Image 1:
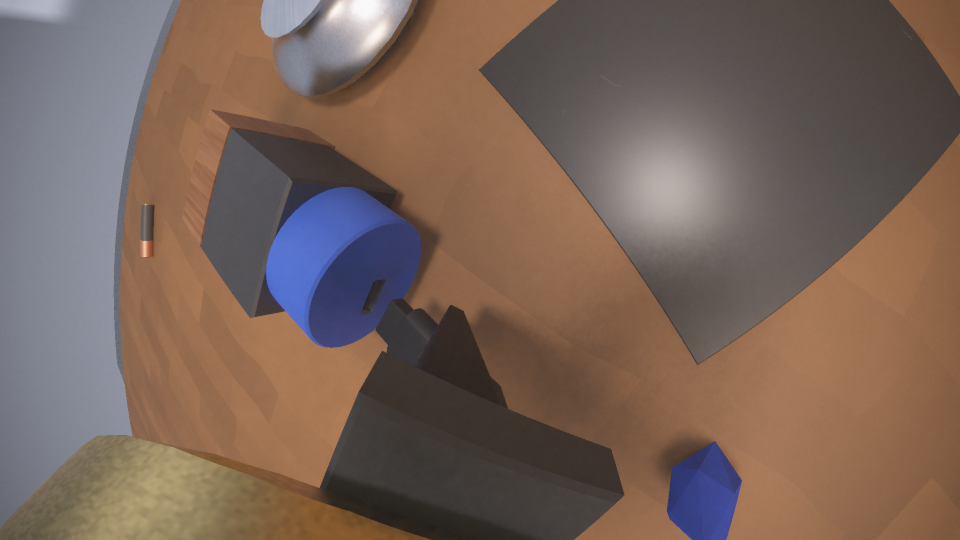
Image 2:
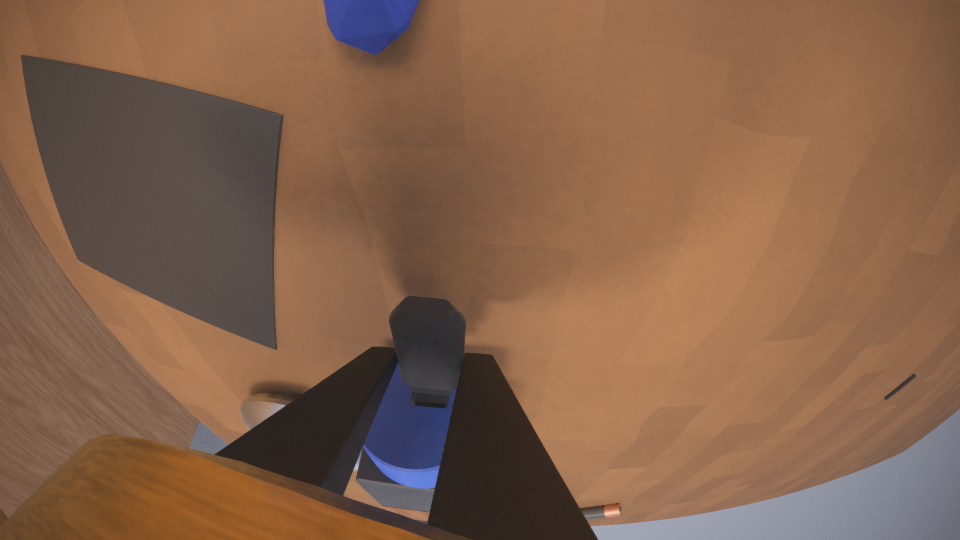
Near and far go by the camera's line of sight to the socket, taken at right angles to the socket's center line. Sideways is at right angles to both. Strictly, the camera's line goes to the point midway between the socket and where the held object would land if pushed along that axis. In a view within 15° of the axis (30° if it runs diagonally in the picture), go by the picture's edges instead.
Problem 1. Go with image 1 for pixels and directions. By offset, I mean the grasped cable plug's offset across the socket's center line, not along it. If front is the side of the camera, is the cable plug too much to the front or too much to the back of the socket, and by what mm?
Too much to the back, 2.0 mm.
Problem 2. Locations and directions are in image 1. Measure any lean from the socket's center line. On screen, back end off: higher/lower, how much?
Lower, 6°
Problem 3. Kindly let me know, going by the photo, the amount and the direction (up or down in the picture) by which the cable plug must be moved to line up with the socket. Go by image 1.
Up, 0.7 mm
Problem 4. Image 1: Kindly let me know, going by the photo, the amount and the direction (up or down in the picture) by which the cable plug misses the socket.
Down, 0.7 mm
